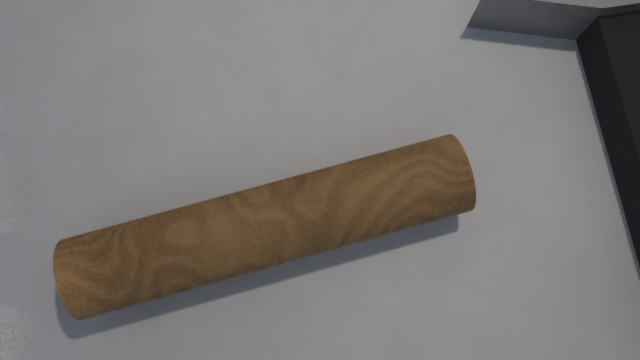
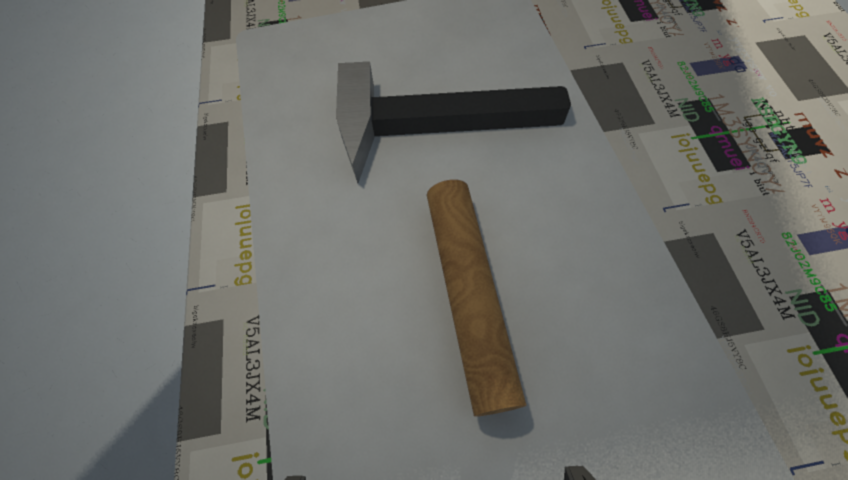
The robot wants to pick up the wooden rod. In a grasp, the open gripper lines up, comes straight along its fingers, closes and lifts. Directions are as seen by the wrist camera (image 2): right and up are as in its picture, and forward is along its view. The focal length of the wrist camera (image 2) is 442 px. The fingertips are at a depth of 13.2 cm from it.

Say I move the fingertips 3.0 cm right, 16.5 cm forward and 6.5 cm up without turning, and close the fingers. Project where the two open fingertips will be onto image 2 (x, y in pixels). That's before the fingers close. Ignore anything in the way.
[417, 250] and [531, 246]

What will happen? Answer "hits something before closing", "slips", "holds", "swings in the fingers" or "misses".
holds

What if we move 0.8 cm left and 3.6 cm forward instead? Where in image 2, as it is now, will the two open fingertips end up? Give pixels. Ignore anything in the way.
[309, 430] and [512, 423]

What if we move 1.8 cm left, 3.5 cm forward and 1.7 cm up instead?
[284, 385] and [488, 378]

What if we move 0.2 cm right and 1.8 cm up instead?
[311, 422] and [568, 413]

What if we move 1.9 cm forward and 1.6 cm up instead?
[321, 403] and [545, 395]

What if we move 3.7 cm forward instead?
[332, 429] and [533, 422]

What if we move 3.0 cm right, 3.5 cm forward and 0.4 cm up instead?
[411, 419] and [614, 412]
